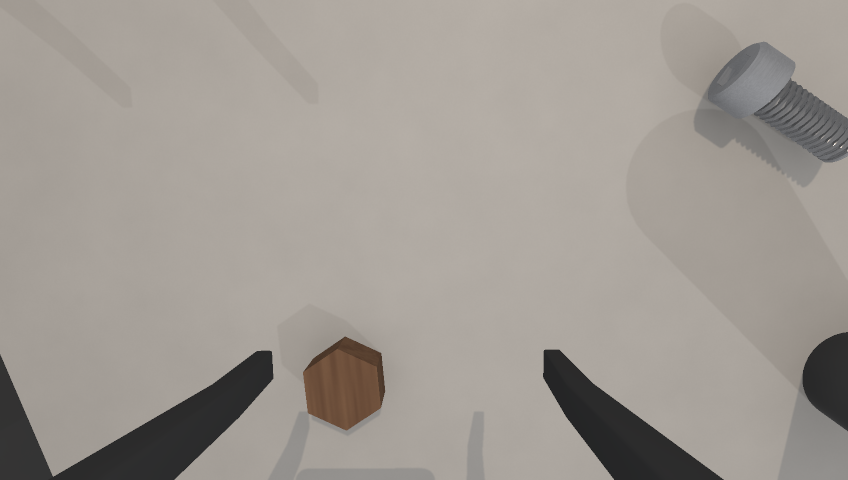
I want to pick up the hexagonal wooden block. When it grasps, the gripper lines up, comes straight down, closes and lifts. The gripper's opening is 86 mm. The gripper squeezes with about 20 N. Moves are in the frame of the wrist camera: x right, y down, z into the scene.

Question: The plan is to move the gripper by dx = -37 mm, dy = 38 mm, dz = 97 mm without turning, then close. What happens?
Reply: It's held firmly, and lifts cleanly.

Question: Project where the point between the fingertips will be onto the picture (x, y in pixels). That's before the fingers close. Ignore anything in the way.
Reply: (344, 384)

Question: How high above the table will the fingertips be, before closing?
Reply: 10 mm

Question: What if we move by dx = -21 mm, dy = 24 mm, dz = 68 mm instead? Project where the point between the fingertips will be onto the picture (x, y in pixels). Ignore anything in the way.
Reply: (367, 374)

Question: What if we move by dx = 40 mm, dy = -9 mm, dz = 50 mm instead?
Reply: (504, 310)

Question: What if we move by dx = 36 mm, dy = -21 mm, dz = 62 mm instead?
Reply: (489, 280)
